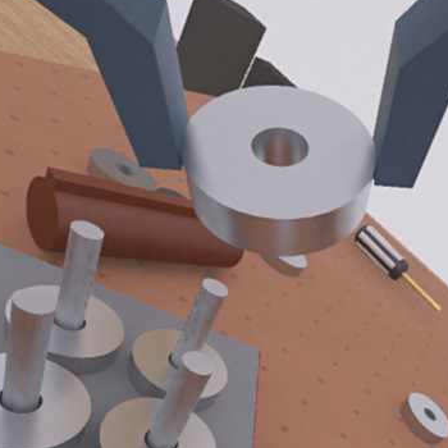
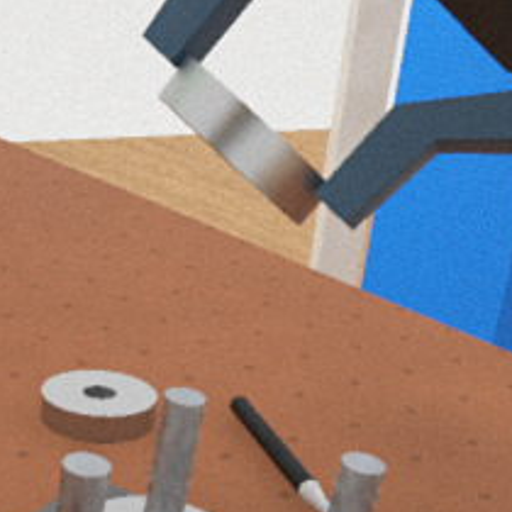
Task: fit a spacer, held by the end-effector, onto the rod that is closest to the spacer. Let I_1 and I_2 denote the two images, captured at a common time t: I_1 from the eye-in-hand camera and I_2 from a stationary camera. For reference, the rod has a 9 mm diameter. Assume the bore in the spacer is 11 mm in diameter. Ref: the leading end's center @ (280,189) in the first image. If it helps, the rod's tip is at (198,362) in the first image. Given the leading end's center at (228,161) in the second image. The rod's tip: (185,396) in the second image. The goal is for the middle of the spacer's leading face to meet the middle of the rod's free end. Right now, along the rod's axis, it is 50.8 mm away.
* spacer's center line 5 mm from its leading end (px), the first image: (280,167)
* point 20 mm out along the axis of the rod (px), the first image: (225,306)
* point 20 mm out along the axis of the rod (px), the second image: (202,309)
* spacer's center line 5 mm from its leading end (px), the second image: (246,140)
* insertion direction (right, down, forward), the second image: [-0.15, 0.87, 0.47]
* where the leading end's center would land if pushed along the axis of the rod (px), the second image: (183,398)
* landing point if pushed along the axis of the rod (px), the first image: (199,360)
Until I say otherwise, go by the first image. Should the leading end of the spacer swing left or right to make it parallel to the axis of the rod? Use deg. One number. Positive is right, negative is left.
-21
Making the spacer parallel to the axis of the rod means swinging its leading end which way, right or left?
left
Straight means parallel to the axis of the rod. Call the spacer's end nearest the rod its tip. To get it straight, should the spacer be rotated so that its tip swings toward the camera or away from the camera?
Toward the camera
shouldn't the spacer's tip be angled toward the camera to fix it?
yes
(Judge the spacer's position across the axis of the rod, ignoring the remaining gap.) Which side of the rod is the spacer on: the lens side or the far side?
the far side
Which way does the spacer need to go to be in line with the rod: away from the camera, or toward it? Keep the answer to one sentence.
It needs to go toward the camera.
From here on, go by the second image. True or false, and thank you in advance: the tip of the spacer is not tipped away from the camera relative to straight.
True
